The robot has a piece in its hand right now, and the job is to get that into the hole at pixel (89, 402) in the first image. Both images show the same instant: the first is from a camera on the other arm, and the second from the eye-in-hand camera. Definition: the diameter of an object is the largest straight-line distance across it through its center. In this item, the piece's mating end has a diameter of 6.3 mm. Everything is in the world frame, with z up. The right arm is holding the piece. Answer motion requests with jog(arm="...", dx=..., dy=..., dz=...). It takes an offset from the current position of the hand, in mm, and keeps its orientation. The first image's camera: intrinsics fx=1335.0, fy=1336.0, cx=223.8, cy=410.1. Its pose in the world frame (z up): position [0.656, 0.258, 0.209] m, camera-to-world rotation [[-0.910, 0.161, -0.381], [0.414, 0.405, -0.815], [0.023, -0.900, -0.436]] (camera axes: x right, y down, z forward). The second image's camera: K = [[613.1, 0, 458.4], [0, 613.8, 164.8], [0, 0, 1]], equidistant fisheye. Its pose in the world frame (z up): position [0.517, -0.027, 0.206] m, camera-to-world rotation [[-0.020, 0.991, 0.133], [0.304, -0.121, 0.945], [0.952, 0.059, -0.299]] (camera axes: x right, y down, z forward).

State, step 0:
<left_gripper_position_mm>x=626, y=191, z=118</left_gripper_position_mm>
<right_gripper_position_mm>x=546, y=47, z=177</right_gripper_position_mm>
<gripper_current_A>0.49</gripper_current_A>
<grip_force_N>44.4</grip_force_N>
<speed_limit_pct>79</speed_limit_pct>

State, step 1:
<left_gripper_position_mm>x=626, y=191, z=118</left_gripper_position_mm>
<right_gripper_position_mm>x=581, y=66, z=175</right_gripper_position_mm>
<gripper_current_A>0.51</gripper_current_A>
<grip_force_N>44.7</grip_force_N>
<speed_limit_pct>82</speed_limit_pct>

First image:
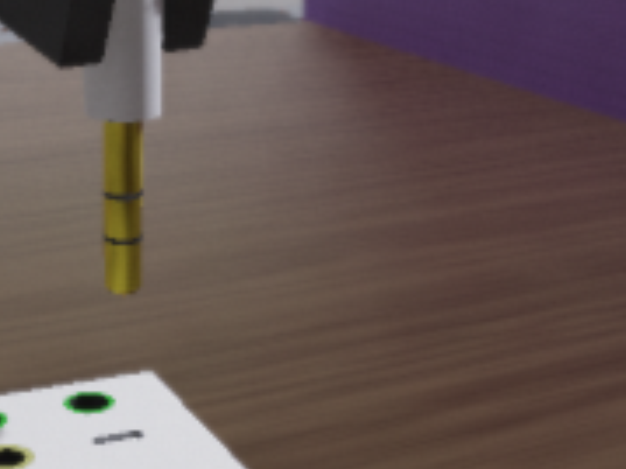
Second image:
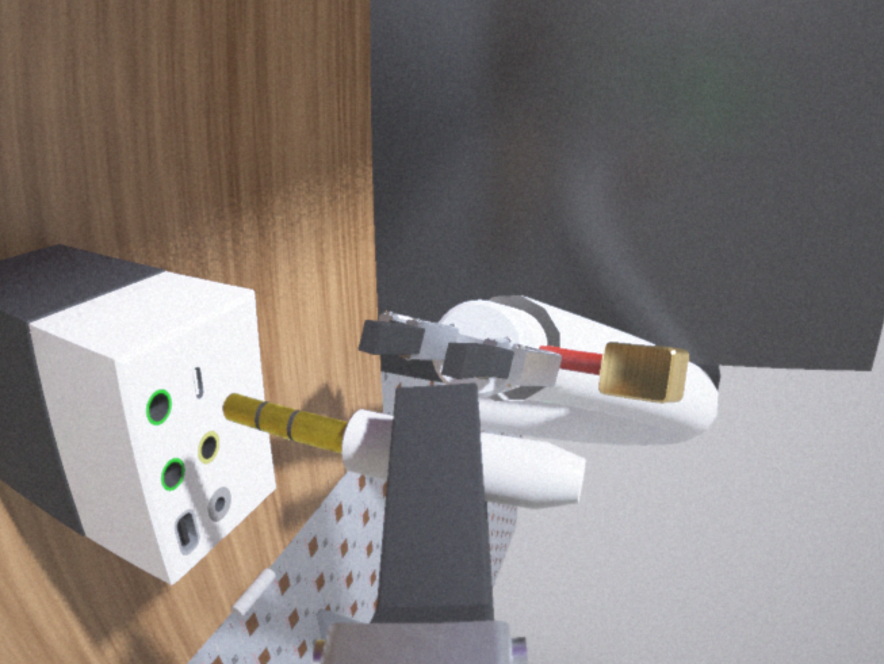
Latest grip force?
44.7 N
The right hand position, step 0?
x=546, y=47, z=177
